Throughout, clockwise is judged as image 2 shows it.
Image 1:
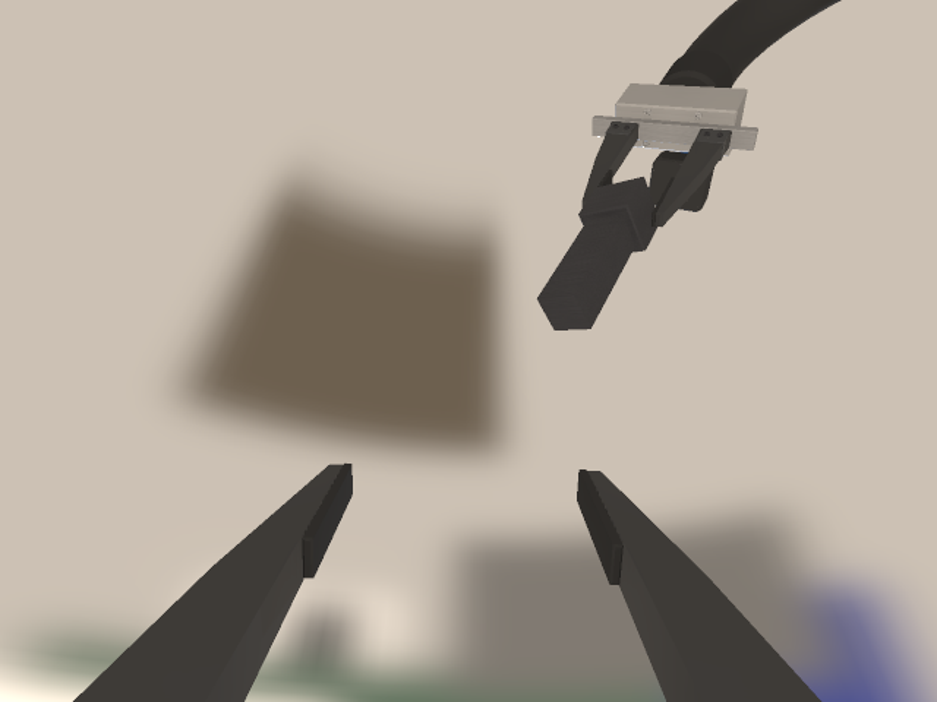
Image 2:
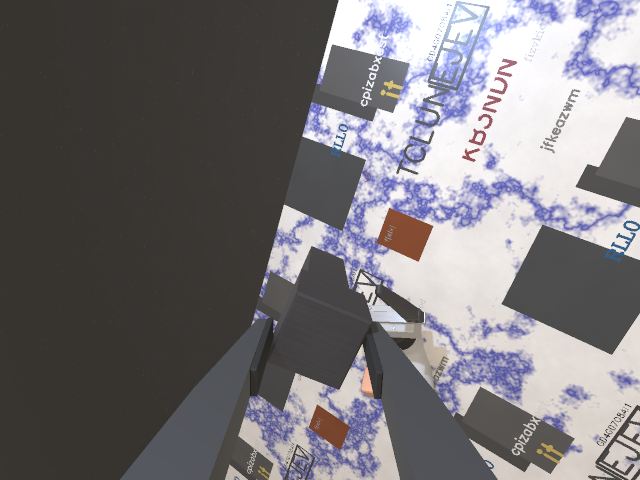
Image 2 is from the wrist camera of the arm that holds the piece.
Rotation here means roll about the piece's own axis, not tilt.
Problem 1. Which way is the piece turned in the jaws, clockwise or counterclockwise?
Clockwise

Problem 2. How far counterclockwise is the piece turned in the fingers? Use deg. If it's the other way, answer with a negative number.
-22

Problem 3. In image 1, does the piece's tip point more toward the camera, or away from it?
Toward

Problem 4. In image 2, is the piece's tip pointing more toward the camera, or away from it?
Away
